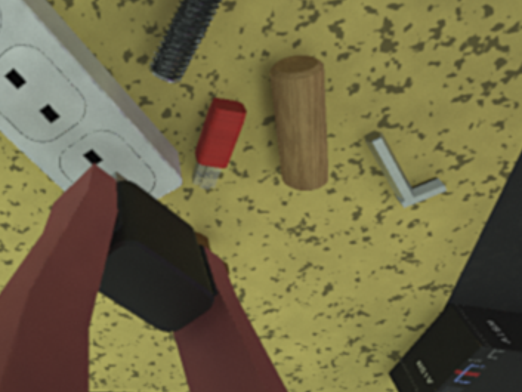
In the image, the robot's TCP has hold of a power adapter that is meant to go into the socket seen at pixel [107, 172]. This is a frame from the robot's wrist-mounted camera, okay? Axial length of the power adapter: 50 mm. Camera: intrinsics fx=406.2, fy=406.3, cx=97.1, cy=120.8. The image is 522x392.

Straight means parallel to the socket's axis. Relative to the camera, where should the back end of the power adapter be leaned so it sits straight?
Away from the camera
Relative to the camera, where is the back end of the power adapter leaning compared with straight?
Toward the camera
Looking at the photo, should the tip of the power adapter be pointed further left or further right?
It should be pointed further right.
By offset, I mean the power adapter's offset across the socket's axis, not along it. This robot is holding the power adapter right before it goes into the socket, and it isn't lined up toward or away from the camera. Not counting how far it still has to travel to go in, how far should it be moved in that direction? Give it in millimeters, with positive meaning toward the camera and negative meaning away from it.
-12.8 mm
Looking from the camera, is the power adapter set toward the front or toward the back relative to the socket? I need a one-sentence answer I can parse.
It is set toward the front.
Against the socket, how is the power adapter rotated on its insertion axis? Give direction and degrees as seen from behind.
Anticlockwise 9°
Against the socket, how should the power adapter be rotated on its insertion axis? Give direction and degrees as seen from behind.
Clockwise 9°
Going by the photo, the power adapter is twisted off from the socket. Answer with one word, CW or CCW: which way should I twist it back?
CW
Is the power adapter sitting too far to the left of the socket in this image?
No
